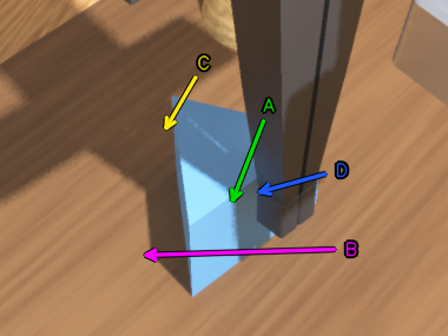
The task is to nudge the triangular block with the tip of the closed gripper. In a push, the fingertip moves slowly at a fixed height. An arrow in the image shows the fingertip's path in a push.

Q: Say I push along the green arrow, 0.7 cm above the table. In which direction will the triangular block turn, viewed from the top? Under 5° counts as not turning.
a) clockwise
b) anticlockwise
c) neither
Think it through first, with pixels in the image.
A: The push goes from (263, 120) to (232, 200).
In the image, it goes mostly down.
The center of mass is at (228, 185). Projected to the push's height, it's at (228, 209).
The push's line passes through the center of mass.
Pushing down, through the center of mass, slides it with almost no turn.
Answer: c
